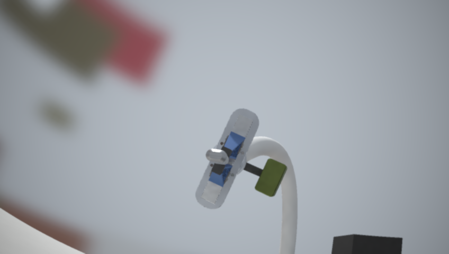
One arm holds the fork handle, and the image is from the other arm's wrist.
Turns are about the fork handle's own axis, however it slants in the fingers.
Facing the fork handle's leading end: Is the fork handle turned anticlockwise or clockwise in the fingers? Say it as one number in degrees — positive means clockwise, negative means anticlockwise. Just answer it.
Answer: -17
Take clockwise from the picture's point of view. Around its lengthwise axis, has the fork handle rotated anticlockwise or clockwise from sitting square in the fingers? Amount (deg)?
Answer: 17° anticlockwise
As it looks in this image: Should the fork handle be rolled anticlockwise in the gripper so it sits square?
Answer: No
